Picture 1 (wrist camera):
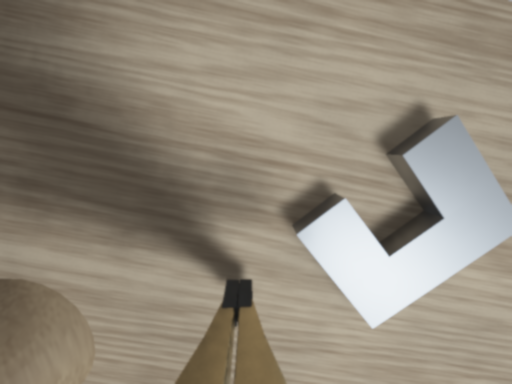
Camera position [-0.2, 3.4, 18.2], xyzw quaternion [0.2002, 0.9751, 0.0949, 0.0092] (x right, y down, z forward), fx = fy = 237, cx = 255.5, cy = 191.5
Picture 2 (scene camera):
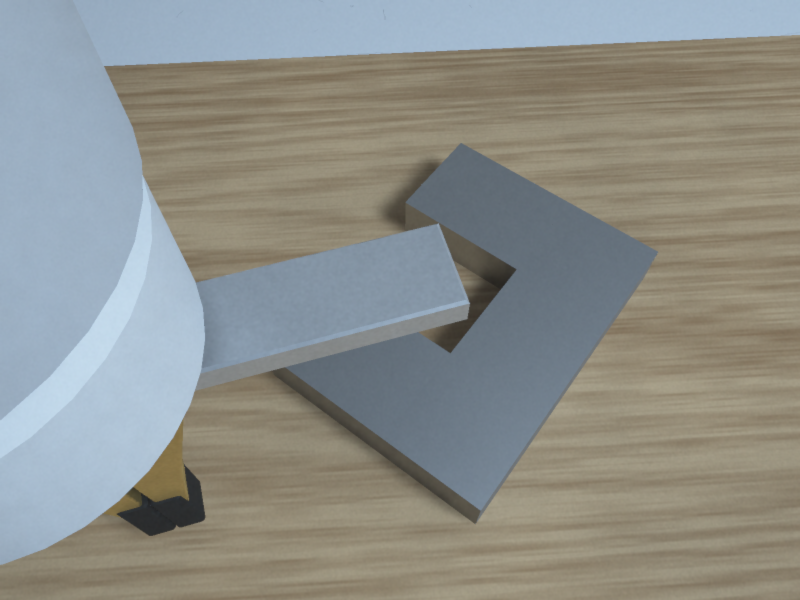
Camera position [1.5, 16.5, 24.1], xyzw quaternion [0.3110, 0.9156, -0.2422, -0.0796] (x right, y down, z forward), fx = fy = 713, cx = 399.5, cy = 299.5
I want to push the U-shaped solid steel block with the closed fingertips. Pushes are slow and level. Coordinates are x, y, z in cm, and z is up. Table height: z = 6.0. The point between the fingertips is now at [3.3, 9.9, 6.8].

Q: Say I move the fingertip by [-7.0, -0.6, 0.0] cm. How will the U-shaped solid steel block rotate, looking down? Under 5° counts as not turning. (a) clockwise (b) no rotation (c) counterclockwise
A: a

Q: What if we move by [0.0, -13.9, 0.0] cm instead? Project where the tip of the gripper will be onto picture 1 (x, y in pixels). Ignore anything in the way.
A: [107, 16]

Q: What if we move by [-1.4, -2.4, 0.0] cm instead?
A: [245, 239]

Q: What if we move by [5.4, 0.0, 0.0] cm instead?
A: [148, 324]

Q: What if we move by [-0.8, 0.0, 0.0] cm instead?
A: [253, 282]

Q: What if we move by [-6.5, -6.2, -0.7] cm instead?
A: [308, 128]

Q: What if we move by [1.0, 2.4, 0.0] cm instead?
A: [240, 330]
